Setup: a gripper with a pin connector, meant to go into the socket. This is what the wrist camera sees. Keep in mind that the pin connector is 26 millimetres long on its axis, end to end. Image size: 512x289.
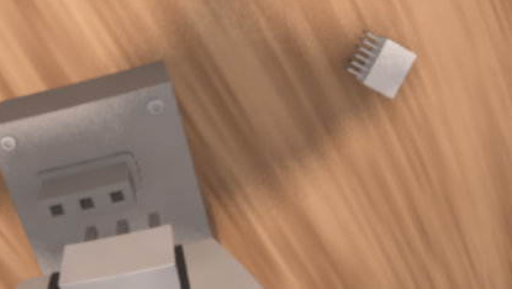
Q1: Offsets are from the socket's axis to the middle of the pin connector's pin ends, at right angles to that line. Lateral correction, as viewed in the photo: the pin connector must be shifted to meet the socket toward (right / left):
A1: Left
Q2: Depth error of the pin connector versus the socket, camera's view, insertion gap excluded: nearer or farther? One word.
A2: farther
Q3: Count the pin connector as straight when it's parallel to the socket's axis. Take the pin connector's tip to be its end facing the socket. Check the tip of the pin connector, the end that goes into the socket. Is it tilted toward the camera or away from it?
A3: Toward the camera
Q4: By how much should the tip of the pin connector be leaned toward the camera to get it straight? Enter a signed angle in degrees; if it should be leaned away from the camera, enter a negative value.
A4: -3°
